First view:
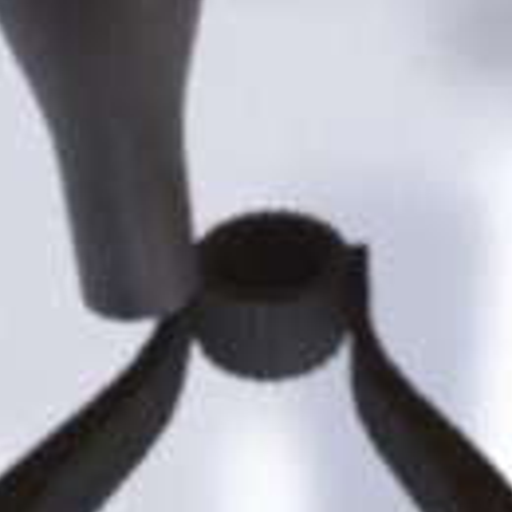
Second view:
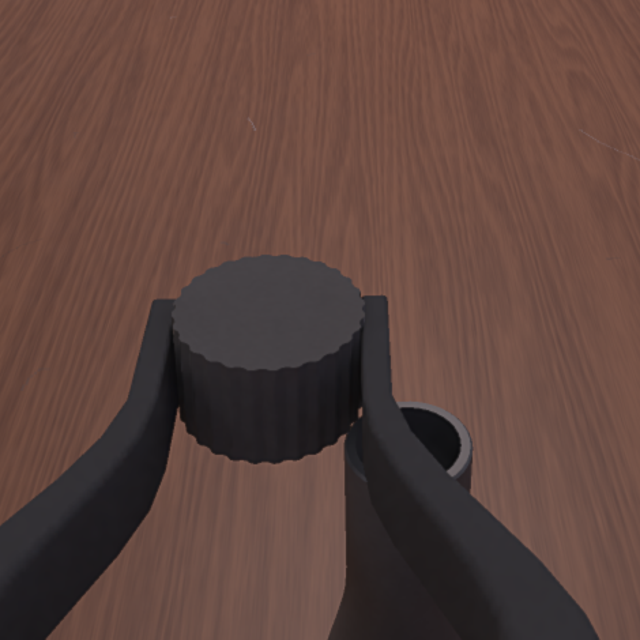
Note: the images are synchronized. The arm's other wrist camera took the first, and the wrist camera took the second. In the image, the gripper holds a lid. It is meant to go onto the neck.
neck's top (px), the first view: (141, 285)
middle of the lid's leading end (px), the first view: (270, 253)
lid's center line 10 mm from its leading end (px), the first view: (272, 313)
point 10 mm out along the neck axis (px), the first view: (150, 347)
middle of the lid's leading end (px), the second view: (271, 398)
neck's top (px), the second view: (408, 443)
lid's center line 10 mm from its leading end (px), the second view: (269, 327)
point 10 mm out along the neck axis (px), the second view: (409, 371)
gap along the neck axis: 0.0007 m
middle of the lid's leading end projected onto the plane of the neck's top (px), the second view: (271, 403)
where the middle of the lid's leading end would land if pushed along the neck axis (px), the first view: (270, 248)

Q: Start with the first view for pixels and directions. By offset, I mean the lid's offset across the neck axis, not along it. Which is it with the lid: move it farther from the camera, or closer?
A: Move it closer to the camera, 4.2 mm.

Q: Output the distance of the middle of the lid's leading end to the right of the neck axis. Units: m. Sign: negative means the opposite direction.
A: +0.0162

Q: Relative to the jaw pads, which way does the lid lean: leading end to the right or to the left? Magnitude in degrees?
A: right, 1.4°

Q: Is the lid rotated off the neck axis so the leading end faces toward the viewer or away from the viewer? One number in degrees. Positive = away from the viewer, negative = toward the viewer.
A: -0.4
